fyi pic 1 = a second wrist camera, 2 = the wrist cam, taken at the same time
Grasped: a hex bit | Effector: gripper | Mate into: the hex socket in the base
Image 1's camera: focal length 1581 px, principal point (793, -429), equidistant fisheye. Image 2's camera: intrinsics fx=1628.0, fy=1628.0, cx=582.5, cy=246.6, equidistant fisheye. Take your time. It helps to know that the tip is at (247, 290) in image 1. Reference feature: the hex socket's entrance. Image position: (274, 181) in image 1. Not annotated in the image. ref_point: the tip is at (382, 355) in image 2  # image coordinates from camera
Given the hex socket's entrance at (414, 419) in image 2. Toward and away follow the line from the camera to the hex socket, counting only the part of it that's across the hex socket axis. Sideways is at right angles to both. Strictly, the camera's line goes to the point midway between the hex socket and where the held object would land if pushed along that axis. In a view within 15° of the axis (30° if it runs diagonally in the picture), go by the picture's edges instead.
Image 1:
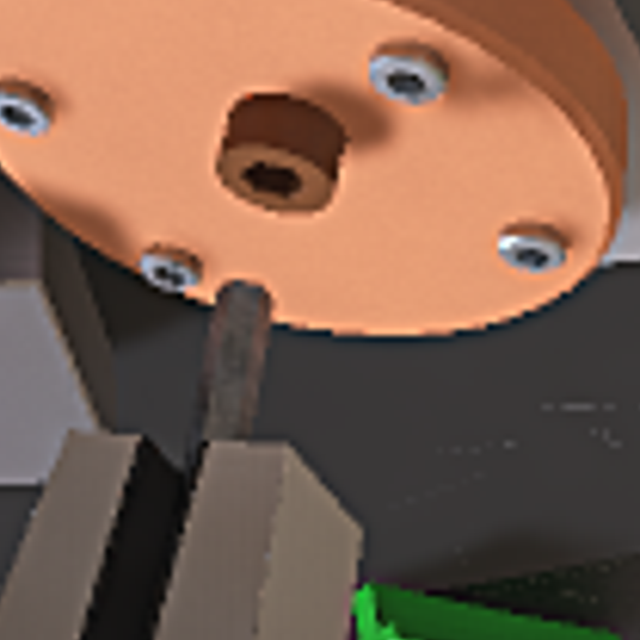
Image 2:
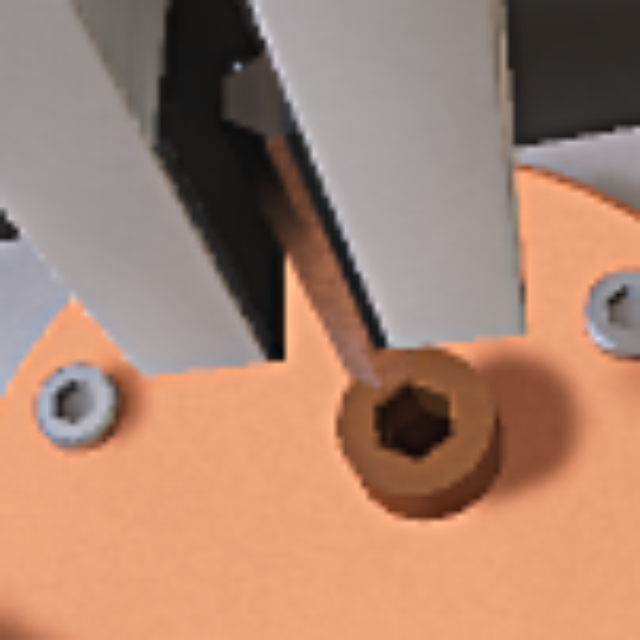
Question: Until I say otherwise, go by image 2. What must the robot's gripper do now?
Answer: Turn the hex bit 3.7° counterclockwise, as seen from its rear end. Then push it straight in.
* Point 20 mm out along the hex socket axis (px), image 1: (226, 381)
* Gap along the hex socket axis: 11.2 mm
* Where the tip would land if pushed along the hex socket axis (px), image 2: (413, 418)
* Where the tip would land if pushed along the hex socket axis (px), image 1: (273, 181)
